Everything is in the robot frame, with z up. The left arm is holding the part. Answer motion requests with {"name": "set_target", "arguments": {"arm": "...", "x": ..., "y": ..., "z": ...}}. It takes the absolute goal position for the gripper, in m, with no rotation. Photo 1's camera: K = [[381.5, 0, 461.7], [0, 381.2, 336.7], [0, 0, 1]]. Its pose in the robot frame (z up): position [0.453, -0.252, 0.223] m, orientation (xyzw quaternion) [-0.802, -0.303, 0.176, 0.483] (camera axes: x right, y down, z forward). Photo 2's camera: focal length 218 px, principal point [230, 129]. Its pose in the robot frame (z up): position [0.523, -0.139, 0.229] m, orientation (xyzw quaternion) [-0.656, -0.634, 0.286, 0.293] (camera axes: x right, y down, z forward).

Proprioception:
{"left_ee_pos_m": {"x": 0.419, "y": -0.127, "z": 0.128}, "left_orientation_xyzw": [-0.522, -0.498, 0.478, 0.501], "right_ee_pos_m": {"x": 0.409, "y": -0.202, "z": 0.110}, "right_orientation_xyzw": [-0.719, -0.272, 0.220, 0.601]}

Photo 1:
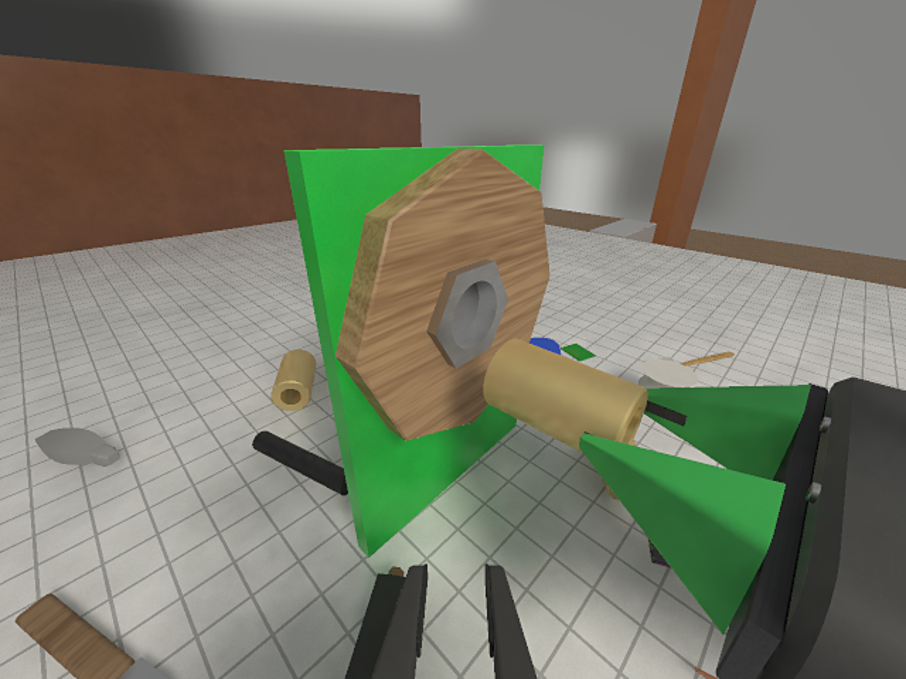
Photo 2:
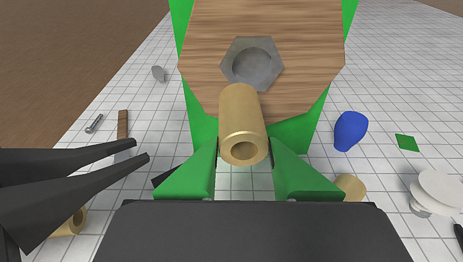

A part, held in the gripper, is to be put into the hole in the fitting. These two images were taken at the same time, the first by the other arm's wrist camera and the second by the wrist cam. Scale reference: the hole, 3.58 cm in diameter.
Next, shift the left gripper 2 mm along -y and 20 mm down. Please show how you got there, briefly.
Now at {"x": 0.419, "y": -0.127, "z": 0.128}
Move by {"x": 0.000, "y": -0.002, "z": -0.020}
x: 0.419 + 0.000 = 0.419
y: -0.127 - 0.002 = -0.129
z: 0.128 - 0.020 = 0.108
Final answer: {"name": "set_target", "arguments": {"arm": "left", "x": 0.419, "y": -0.129, "z": 0.108}}
